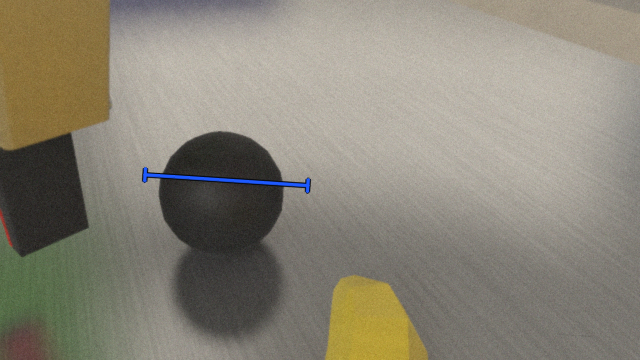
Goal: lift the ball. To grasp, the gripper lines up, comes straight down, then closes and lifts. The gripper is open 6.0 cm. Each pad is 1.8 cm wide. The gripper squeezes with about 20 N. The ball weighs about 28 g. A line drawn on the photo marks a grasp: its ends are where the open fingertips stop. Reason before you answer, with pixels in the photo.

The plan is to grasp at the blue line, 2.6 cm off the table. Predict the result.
Open fingertips: (145, 174) and (307, 185)
Way in: clear.
The fingers overlap it by 1.8 cm from their tips.
Width at the pads: 4.2 cm
Once gripped, the pads press on it about 10° from head-on.
Weight: about 28 g
Center of mass: (222, 193), 0.2 cm horizontally from the middle of where it's gripped
The pads can hold that.
Answer: It's held firmly, and lifts cleanly.
